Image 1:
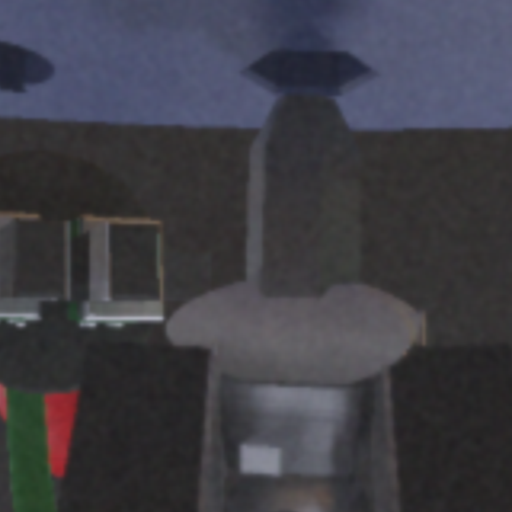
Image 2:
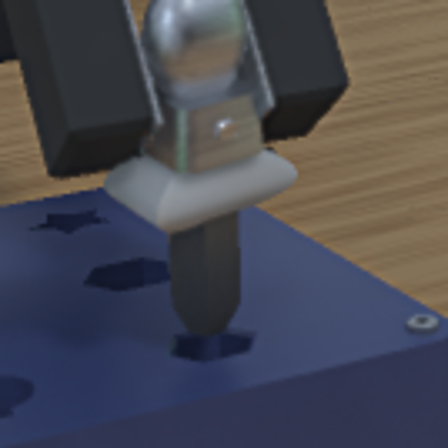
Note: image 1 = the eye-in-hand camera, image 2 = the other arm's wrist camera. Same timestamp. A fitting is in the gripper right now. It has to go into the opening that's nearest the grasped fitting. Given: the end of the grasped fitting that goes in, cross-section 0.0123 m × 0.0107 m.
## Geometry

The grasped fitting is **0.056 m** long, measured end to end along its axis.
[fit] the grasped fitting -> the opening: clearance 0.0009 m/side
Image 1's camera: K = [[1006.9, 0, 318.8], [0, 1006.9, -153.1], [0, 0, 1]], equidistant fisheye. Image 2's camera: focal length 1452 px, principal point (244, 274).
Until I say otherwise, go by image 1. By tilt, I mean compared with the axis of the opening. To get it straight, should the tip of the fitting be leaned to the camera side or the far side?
Lean it 11° to the far side.
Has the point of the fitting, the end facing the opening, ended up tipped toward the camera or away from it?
Toward the camera
